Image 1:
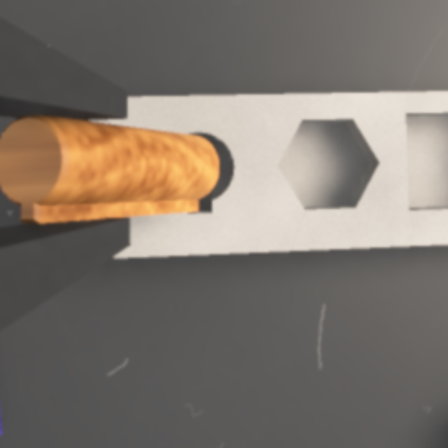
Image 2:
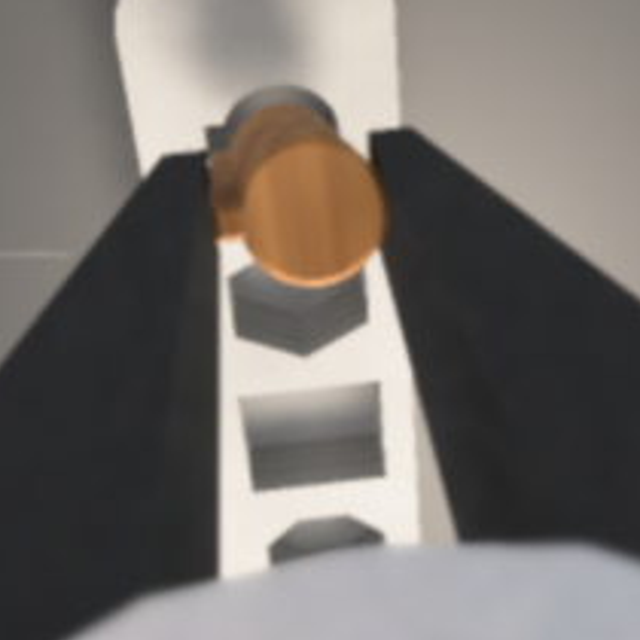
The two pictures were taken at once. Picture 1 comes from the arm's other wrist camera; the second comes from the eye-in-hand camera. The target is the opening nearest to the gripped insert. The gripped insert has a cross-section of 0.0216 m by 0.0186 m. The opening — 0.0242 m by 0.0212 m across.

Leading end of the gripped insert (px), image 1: (191, 167)
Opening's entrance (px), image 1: (198, 167)
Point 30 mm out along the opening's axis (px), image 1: (197, 168)
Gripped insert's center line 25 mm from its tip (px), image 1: (141, 165)
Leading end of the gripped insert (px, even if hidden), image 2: (283, 157)
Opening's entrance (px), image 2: (280, 135)
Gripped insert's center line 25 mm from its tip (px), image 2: (292, 174)
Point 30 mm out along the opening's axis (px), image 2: (293, 237)
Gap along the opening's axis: 10.0 mm
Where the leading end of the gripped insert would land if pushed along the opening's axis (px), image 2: (279, 125)
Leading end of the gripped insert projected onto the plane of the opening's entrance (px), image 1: (192, 167)
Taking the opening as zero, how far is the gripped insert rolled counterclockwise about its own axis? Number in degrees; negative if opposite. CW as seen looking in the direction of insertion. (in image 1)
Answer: 0
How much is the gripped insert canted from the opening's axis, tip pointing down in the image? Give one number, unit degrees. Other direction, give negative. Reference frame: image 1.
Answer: +1
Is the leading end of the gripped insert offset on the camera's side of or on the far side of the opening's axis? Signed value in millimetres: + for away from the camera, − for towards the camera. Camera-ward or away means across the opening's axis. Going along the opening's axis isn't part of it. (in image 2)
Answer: -2.0
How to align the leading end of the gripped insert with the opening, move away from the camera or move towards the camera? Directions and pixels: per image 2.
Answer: Away
